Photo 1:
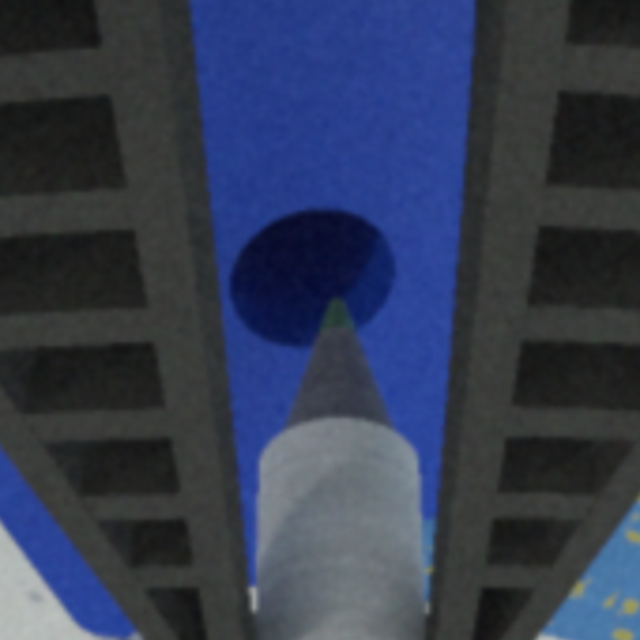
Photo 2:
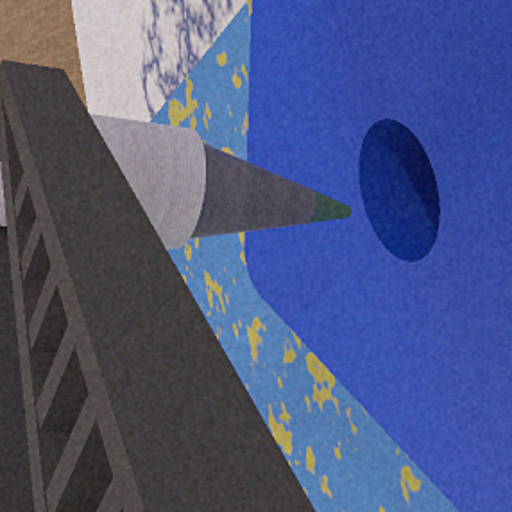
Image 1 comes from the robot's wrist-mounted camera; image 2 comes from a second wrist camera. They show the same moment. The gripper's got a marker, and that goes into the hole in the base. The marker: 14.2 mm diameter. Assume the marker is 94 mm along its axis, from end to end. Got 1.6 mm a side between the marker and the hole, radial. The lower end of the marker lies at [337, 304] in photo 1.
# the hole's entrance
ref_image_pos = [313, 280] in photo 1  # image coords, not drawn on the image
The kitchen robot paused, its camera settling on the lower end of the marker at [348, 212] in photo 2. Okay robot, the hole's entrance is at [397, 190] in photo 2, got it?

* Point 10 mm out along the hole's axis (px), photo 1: [335, 333]
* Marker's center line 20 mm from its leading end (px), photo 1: [339, 460]
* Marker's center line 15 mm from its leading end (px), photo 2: [229, 195]
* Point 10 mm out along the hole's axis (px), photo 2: [319, 203]
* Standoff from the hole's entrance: 0.67 cm
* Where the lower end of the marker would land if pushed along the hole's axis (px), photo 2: [400, 203]
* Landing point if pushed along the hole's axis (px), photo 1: [322, 269]
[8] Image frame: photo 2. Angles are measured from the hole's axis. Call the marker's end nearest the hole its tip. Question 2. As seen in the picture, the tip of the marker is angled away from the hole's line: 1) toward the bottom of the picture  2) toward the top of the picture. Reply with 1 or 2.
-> 1
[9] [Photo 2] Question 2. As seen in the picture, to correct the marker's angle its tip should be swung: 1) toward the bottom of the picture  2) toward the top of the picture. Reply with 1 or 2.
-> 2
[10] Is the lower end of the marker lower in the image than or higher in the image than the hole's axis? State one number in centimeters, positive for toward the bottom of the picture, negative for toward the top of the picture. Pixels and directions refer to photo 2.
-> +0.16
